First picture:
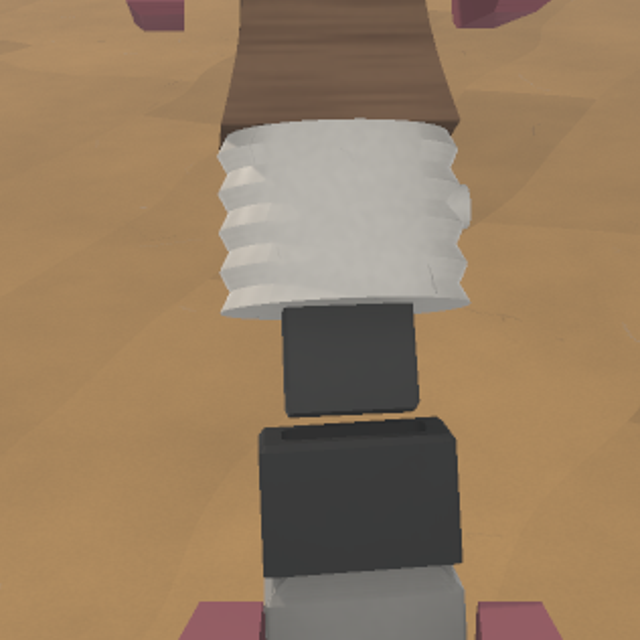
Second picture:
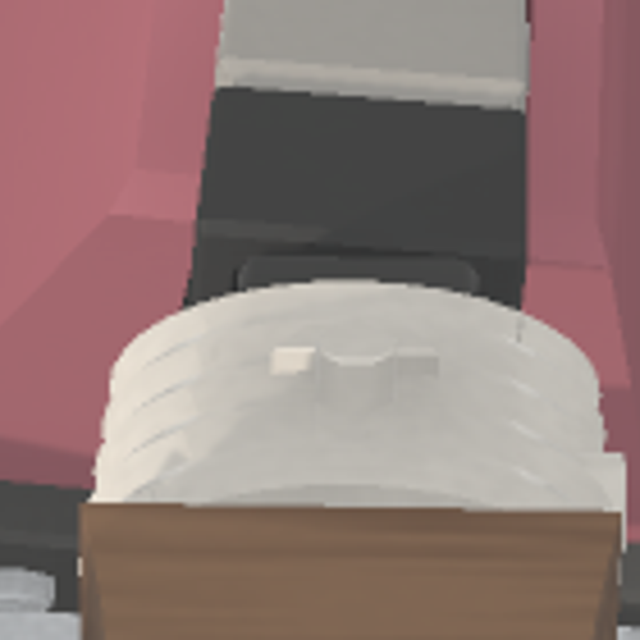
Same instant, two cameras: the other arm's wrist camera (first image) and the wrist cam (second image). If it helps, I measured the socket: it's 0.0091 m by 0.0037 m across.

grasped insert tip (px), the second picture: [357, 295]
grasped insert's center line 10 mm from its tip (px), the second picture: [353, 445]
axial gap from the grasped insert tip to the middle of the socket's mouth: 0.8 mm
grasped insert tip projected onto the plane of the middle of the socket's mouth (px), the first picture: [353, 426]
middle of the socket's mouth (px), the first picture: [354, 430]
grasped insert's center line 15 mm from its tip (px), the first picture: [340, 183]
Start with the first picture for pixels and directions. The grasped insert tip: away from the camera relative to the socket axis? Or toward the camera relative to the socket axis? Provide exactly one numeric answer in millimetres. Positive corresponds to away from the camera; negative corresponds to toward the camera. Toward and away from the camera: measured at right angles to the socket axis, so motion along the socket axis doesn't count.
1.4
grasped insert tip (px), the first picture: [352, 412]
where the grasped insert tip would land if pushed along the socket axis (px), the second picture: [358, 278]
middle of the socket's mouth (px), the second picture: [355, 308]
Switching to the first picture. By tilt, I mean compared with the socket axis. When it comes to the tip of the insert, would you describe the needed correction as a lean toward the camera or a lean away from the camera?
Away
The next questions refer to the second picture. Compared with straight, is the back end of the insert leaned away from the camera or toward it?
Toward the camera
